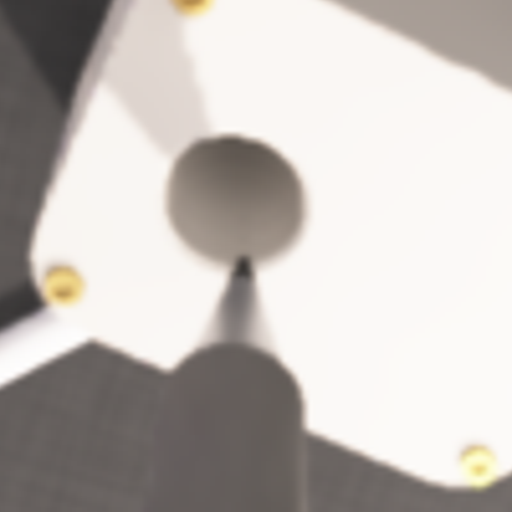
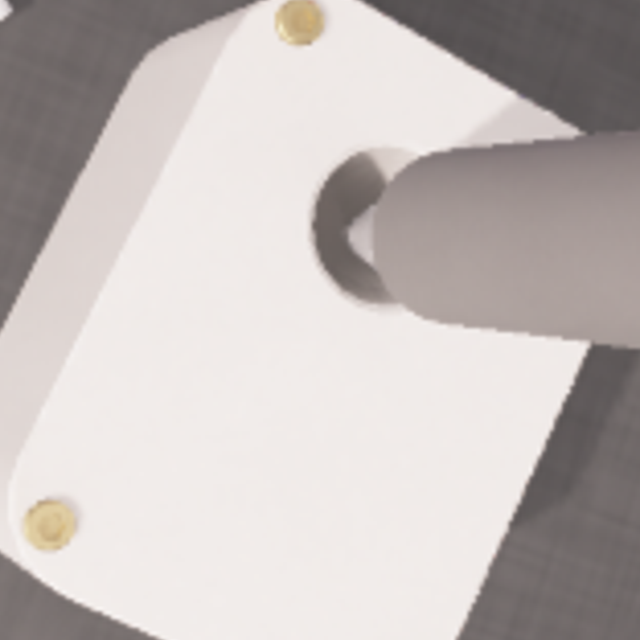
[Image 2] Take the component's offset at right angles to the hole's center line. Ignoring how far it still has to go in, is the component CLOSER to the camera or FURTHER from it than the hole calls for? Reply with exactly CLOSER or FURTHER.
CLOSER
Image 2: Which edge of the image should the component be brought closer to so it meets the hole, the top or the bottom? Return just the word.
top
